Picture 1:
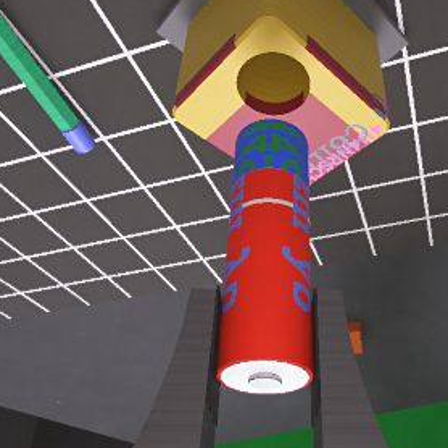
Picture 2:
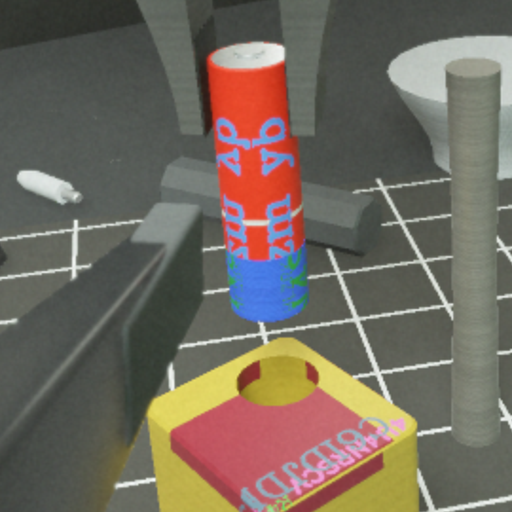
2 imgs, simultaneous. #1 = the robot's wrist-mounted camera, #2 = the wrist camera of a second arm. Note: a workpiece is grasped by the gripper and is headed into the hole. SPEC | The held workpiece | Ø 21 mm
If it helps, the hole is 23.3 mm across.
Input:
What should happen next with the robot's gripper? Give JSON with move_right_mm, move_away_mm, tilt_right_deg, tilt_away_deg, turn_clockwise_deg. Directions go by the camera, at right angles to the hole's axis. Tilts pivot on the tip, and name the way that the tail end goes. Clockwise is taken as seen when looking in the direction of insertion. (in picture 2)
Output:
{"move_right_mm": 0.2, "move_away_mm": 1.0, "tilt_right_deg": 0, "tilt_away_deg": 0, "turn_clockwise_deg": 0}
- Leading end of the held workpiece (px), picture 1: (271, 146)
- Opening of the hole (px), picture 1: (273, 85)
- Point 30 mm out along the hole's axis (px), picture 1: (271, 154)
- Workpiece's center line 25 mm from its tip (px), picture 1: (269, 214)
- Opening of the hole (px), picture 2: (277, 380)
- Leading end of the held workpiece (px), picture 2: (270, 301)
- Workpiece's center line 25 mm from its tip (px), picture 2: (263, 218)
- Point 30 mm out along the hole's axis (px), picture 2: (269, 286)
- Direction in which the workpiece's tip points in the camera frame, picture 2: [0.05, 0.93, 0.36]
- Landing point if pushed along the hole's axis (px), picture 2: (277, 382)
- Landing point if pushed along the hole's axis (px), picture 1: (273, 88)
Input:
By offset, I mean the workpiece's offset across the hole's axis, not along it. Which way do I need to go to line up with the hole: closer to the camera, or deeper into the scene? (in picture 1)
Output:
Closer to the camera.
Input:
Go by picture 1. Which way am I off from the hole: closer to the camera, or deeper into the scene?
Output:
Deeper into the scene.
